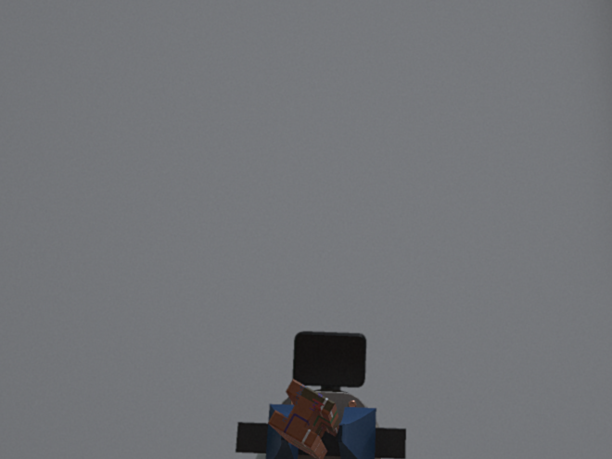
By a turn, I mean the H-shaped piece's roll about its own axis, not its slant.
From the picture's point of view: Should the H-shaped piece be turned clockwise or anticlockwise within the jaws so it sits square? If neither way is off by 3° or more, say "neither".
anticlockwise
